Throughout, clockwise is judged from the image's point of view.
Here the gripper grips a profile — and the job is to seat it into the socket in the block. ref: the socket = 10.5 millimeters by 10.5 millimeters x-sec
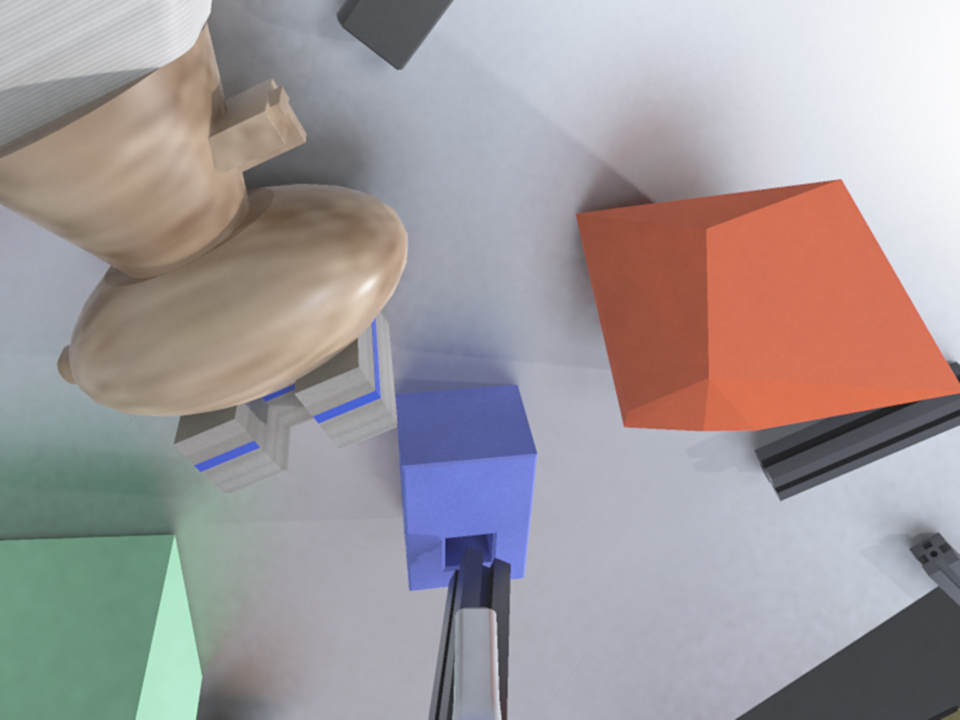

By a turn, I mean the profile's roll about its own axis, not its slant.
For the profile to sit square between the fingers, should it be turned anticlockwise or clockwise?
Anticlockwise

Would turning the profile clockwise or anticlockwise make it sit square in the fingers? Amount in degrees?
Anticlockwise, 23°
